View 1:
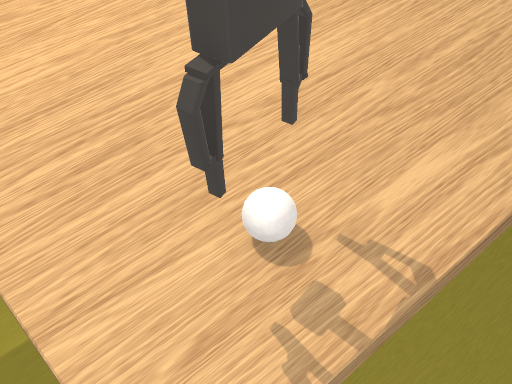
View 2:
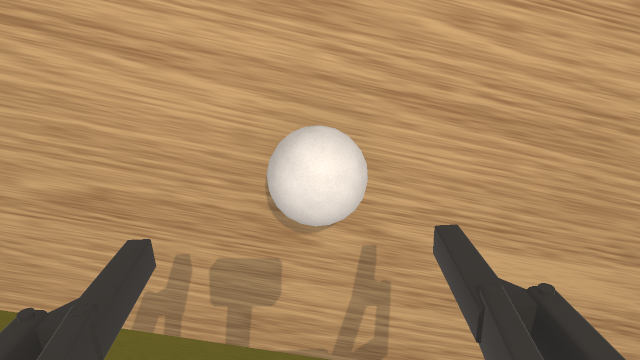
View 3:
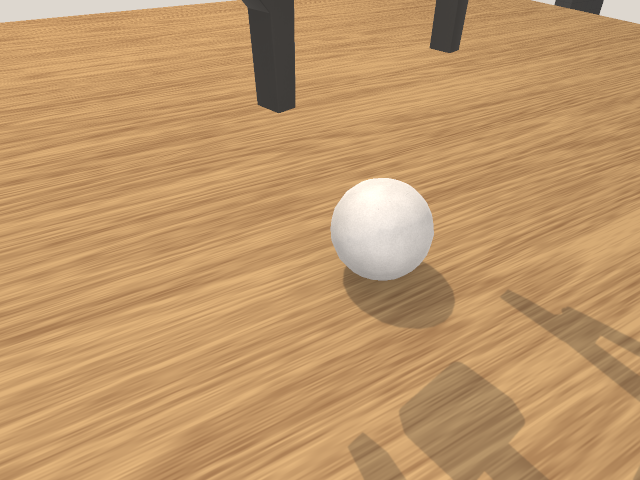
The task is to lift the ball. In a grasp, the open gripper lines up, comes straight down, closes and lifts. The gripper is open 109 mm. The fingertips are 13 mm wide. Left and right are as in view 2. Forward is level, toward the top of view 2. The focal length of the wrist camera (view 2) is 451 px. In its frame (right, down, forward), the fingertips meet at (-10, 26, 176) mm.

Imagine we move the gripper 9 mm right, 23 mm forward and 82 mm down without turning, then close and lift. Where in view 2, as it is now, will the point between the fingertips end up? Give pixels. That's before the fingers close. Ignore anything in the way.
(314, 129)

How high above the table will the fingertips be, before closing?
35 mm

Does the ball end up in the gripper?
No
